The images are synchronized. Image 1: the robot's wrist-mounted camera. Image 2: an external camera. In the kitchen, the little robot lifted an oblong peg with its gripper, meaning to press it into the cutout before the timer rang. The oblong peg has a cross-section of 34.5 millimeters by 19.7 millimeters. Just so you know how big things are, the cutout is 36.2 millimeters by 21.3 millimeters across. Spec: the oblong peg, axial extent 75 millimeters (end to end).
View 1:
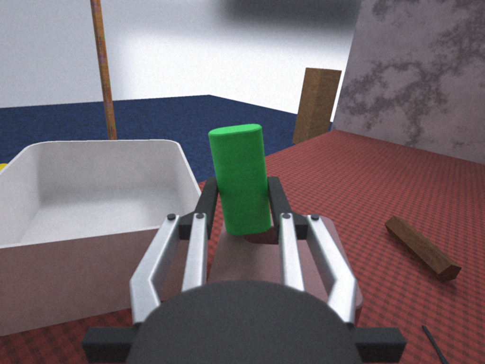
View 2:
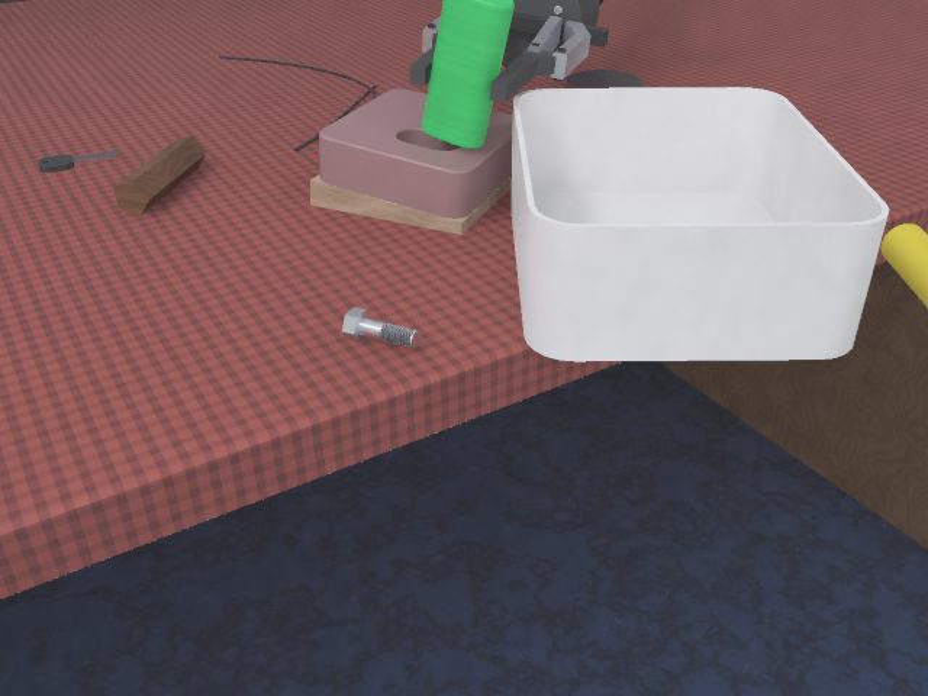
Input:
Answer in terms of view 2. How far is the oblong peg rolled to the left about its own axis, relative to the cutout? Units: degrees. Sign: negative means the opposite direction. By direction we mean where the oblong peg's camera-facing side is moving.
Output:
-5
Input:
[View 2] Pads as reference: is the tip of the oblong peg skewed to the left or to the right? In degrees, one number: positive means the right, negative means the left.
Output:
-7
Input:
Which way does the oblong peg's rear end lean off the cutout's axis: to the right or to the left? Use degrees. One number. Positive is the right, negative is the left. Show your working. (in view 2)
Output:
Tip at (452, 136)
50 mm back along its center line: (470, 44)
If it were straight, that would be at (459, 41)
The difference has a component of 11.2 px to the right
At about 2.01 px/mm, that's 11.2 / 2.01 = 5.6 mm
Its rear end leans asin(5.6 / 50) = 6° that way, so its tip points to the left
Answer: +6
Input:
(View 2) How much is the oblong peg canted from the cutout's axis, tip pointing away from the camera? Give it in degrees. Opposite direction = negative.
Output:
+4
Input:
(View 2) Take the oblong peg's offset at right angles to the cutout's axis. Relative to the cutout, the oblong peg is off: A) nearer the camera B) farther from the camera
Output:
A
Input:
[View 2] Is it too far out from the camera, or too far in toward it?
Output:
Too far in toward the camera, 6.5 mm.
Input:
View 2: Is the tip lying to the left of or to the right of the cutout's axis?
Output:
Right
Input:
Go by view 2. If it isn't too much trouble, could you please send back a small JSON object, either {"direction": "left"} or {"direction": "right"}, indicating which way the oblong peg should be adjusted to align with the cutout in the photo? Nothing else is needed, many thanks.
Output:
{"direction": "left"}
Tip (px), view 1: (248, 227)
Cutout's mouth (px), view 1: (267, 234)
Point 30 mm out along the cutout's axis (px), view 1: (268, 199)
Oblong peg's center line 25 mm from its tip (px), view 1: (244, 198)
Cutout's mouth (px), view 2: (428, 138)
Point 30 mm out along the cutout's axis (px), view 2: (431, 84)
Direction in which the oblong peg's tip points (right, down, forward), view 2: [-0.19, 0.76, 0.62]
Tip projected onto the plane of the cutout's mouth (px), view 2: (451, 145)
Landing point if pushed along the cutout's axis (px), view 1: (248, 233)
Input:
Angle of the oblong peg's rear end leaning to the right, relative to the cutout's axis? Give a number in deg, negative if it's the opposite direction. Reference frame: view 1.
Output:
-7
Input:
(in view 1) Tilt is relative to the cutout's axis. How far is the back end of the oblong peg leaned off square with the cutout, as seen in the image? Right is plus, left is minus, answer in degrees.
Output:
-7°
